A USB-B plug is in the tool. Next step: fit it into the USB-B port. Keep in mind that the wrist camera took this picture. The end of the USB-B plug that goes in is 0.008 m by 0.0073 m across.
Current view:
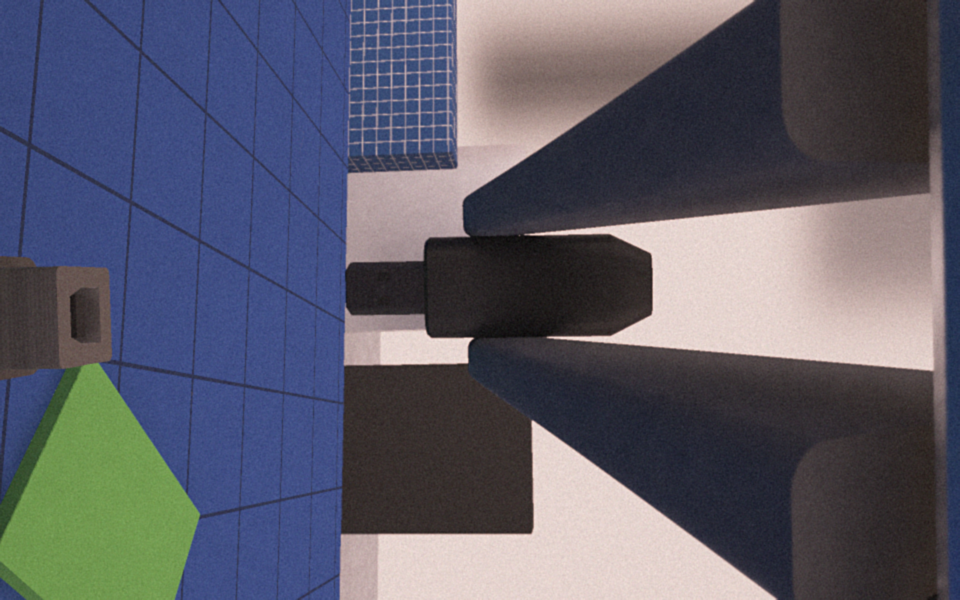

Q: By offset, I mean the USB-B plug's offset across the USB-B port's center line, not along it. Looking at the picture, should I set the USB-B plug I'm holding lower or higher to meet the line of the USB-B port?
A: lower

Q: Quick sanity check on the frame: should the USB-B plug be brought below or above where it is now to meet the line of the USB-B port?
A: Below

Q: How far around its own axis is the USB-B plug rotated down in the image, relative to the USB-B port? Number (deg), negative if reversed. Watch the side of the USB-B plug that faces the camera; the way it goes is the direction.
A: 1

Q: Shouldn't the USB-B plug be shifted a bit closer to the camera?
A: Yes

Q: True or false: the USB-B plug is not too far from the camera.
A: False
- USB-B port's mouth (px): (85, 315)
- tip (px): (350, 288)
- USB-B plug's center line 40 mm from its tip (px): (618, 284)
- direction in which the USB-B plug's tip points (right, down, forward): [-1.00, 0.02, 0.07]
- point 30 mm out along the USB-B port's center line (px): (282, 311)
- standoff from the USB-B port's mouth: 38.9 mm
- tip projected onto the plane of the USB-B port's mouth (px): (104, 295)
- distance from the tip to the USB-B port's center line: 6.1 mm
